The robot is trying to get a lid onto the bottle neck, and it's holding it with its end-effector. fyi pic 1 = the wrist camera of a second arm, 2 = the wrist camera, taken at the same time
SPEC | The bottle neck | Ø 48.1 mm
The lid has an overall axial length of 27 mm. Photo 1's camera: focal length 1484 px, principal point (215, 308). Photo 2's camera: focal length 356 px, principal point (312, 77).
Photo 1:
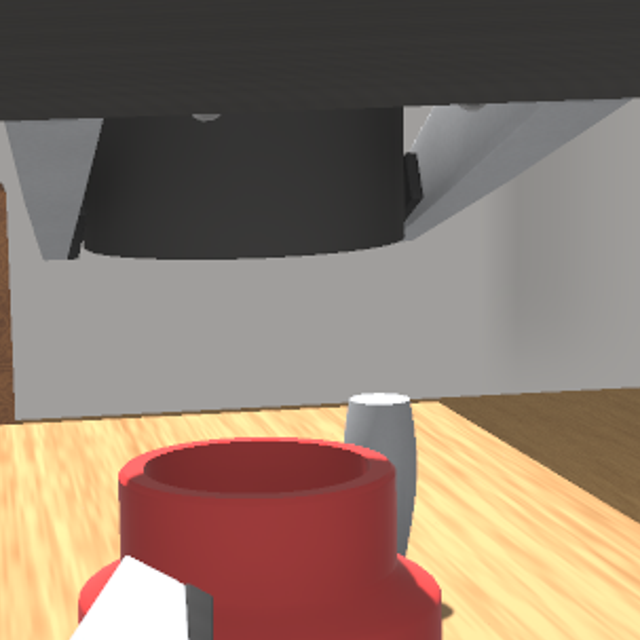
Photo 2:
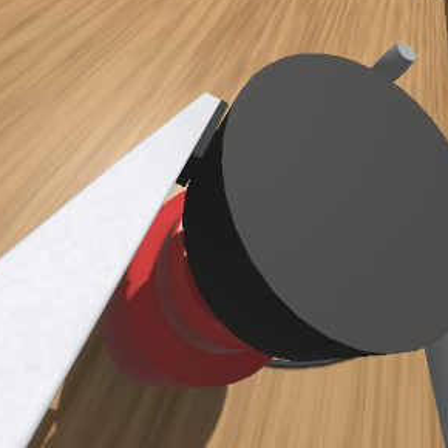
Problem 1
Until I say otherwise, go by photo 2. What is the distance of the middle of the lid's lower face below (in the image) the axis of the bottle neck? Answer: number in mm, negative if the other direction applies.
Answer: 1
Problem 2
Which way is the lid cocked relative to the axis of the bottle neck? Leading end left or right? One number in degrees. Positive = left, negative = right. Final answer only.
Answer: -1
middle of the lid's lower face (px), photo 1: (243, 241)
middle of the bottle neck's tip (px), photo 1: (256, 465)
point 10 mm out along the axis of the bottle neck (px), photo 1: (255, 408)
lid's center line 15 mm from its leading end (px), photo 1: (240, 152)
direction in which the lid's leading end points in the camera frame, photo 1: [0.03, 0.99, 0.14]
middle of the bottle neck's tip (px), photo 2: (249, 252)
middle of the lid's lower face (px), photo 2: (301, 214)
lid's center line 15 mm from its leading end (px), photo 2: (334, 191)
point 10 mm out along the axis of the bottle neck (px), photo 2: (262, 243)
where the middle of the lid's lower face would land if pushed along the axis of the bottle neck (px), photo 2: (242, 255)
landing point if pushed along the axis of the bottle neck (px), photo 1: (248, 468)
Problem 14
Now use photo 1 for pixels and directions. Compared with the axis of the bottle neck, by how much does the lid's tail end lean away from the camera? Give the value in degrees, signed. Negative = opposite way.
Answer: -1
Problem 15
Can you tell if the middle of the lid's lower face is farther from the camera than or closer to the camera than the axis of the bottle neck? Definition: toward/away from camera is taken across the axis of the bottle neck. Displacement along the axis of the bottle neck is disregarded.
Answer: closer
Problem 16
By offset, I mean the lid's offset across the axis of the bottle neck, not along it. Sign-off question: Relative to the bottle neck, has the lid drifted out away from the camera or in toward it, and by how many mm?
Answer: In toward the camera, 2 mm
